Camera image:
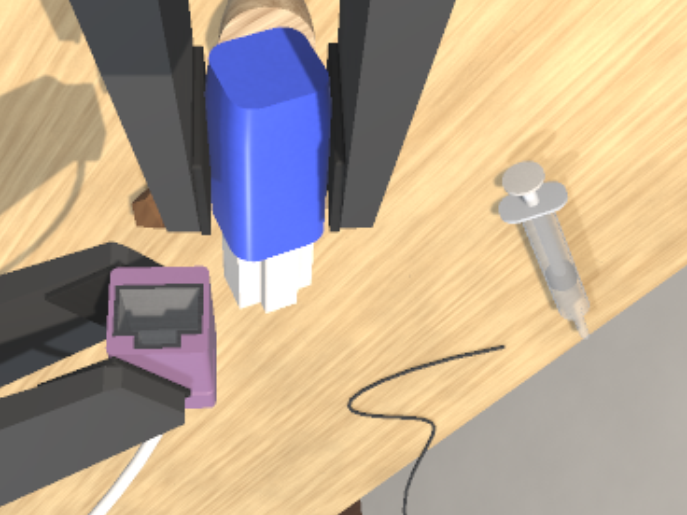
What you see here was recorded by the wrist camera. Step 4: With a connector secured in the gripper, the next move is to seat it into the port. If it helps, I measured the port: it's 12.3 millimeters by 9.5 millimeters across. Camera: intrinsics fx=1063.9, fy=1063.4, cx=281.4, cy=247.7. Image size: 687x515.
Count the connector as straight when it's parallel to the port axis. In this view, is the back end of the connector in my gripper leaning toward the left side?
No

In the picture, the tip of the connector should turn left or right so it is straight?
right

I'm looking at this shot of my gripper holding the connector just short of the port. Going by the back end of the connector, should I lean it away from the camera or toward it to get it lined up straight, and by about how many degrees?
Toward the camera, 7°

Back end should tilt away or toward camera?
toward

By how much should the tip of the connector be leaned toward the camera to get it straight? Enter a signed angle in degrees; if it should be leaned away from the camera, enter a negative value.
-7°

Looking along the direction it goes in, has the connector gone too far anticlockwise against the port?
Yes

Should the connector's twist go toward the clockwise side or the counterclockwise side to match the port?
clockwise

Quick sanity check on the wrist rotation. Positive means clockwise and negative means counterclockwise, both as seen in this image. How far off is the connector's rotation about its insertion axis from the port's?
-21°

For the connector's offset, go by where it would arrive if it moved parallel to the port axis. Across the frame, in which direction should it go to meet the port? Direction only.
left

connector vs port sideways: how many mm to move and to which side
17.1 mm, left
